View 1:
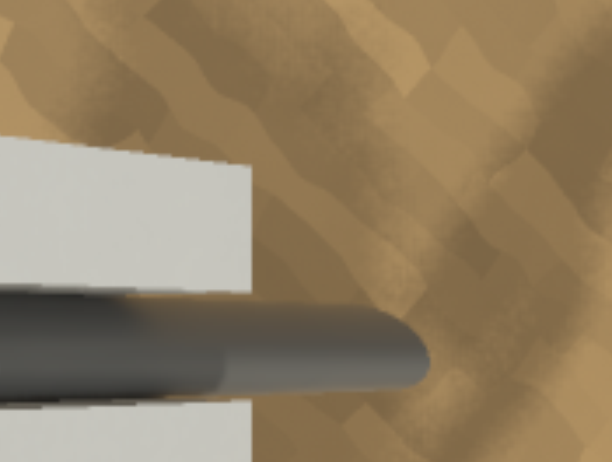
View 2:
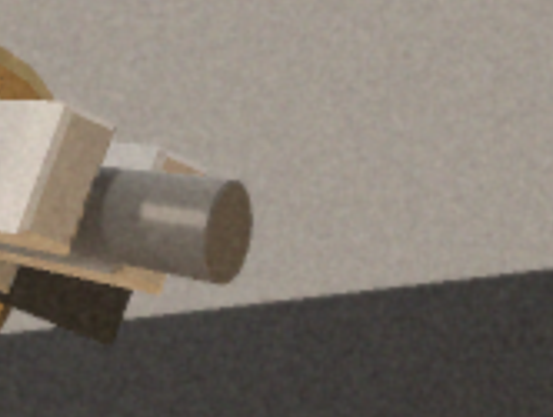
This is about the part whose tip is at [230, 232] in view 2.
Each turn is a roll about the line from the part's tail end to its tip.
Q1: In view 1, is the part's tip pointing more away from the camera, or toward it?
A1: away
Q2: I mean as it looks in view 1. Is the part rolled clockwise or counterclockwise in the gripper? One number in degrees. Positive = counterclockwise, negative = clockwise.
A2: -16
